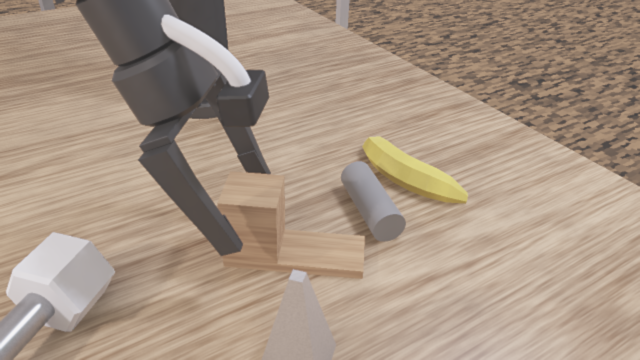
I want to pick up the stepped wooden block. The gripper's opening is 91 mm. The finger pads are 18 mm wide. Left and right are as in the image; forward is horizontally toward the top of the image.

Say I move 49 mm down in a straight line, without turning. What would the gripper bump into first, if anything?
The table
